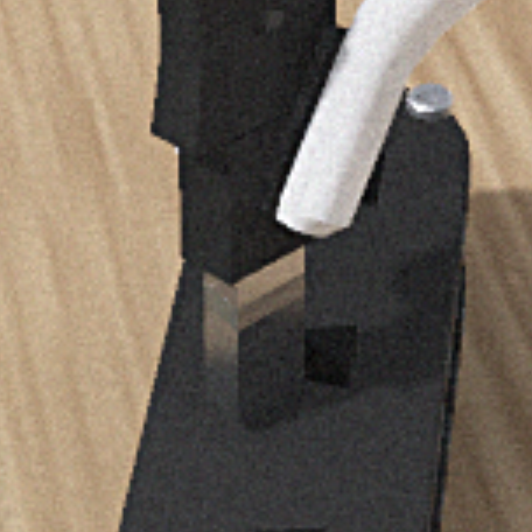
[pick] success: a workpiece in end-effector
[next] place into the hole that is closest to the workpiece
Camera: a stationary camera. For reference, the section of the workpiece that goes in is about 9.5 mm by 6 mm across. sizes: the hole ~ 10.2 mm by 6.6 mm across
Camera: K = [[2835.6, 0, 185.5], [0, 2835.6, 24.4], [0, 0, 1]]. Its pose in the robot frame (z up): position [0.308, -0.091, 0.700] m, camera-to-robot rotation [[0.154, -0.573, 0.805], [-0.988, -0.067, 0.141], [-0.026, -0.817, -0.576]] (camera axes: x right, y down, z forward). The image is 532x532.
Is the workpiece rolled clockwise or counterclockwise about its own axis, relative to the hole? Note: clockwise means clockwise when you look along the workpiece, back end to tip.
clockwise
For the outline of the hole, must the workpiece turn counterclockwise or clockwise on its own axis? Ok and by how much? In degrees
counterclockwise, 38°
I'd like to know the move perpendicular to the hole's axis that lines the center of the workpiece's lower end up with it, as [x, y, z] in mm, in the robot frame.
[8.4, -6.4, 0.0]
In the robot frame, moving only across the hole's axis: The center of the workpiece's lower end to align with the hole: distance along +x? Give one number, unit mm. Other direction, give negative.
+8.4
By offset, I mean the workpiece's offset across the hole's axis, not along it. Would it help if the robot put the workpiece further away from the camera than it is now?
Yes
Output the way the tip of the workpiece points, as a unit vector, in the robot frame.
[-0.12, -0.01, -0.99]
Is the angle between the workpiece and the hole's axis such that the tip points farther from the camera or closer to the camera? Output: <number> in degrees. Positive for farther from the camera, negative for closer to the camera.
-7
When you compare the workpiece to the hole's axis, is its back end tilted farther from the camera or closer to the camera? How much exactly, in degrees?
farther, 7°
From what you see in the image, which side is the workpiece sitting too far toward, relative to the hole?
The left
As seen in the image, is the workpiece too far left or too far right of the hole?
Too far left
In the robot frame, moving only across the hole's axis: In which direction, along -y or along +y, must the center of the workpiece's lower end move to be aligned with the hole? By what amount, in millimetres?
-y, 6.4 mm
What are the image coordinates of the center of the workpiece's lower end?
[250, 395]
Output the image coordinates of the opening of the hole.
[321, 351]
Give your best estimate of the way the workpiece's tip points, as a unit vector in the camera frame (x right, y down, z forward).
[0.02, 0.88, 0.48]
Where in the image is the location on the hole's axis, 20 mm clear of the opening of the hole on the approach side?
[322, 203]
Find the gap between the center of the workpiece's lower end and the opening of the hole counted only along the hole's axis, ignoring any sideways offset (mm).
0.7 mm
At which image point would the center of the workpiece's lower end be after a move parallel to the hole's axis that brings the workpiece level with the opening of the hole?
[251, 400]
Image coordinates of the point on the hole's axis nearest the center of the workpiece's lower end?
[321, 347]
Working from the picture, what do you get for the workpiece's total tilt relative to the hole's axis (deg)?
7°
